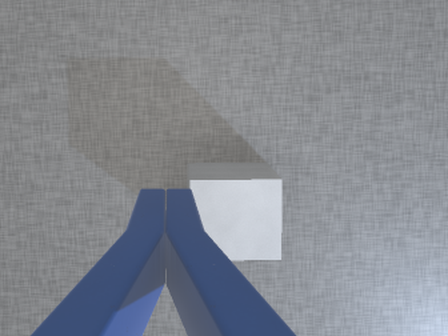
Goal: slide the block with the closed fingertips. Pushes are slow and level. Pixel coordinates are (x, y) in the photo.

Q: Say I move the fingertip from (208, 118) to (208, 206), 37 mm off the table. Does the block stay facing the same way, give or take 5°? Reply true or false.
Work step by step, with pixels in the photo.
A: In the photo, it goes mostly down.
The center of mass is at (231, 208). Projected to the push's height, it's at (234, 216).
The push's line passes left of the center of mass.
Pushing down, left of the center of mass, turns it counterclockwise.
Answer: false
